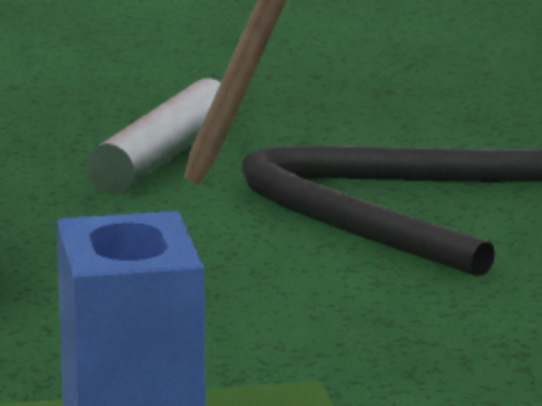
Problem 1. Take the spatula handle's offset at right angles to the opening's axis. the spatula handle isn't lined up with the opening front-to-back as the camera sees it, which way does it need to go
forward, toward the camera

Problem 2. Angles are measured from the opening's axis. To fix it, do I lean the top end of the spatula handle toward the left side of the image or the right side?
Left side

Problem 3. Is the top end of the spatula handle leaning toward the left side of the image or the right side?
Right side

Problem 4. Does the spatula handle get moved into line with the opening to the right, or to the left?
left

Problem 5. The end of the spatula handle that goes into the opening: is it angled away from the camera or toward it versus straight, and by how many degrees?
Toward the camera, 17°

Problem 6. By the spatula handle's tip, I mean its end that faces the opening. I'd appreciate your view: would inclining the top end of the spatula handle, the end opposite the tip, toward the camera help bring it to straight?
Yes
